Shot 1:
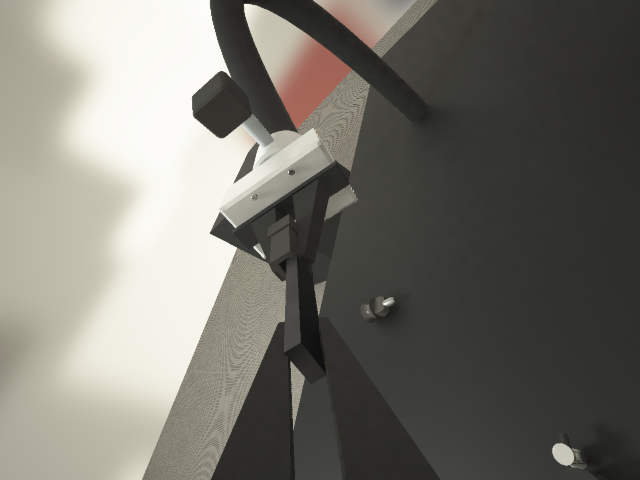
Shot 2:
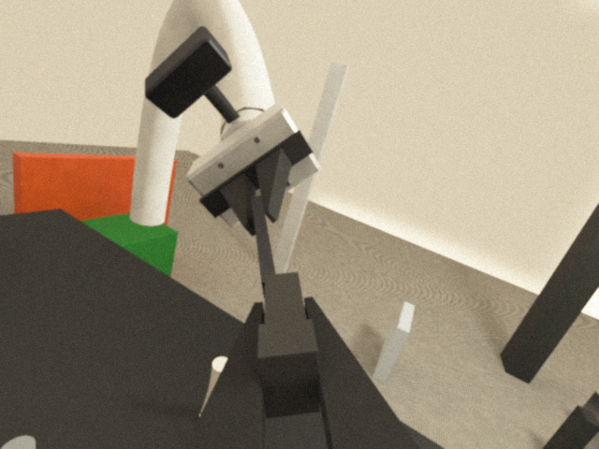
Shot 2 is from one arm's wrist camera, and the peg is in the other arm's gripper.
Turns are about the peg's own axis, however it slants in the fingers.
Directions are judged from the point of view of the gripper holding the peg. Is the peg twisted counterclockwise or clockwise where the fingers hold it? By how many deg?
Counterclockwise, 28 degrees
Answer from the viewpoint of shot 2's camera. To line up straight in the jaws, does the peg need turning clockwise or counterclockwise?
Counterclockwise
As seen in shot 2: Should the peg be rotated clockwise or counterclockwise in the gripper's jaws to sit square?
Counterclockwise
